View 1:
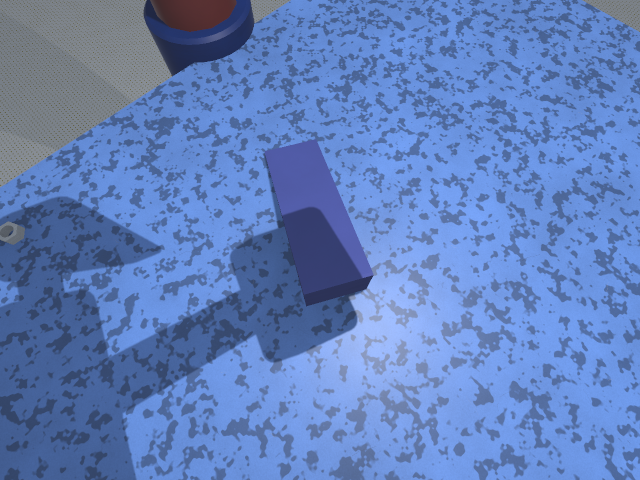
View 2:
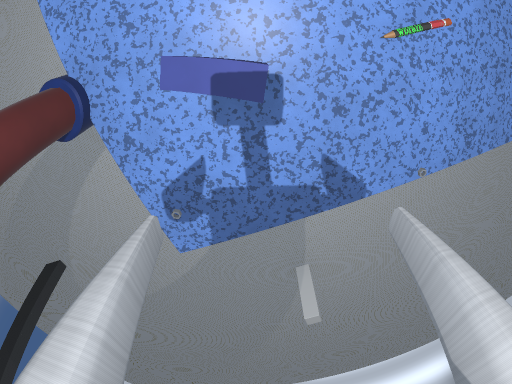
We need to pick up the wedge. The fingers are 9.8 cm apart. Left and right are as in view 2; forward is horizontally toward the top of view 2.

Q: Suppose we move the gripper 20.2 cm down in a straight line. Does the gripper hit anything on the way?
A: No.
